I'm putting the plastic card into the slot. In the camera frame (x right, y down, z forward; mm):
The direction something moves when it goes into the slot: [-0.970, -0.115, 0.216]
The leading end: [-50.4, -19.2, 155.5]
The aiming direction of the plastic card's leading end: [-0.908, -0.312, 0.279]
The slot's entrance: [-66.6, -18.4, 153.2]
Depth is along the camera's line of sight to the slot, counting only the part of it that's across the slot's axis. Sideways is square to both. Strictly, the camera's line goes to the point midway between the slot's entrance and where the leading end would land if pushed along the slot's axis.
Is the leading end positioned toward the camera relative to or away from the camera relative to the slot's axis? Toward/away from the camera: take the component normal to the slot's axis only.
Away

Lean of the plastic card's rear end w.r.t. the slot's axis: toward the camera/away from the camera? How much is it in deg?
Toward, 5°

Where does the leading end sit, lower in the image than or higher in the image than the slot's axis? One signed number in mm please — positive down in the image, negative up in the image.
-2.2

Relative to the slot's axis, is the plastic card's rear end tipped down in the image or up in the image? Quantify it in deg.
Down, 11°
